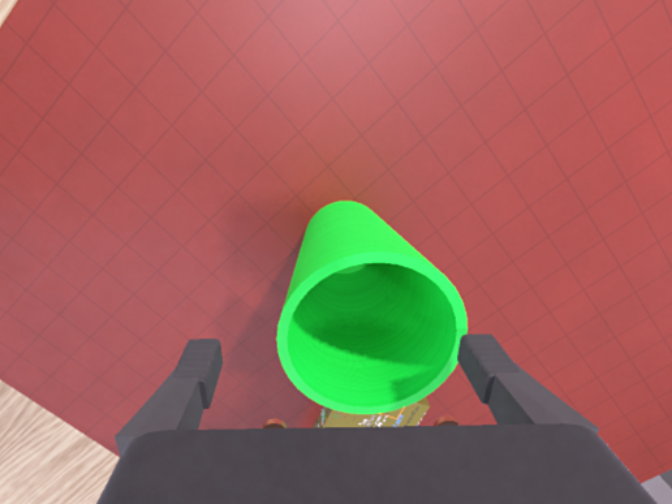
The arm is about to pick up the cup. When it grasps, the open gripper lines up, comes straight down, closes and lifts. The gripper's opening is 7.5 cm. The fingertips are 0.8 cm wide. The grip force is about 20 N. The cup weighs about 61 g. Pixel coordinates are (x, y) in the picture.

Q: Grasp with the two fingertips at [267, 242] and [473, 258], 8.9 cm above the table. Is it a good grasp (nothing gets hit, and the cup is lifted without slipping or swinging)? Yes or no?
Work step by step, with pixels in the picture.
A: Way in: clear.
The fingers overlap it by 2.1 cm from their tips.
They meet a corner or a slope.
That's too steep for friction to hold.
Answer: No
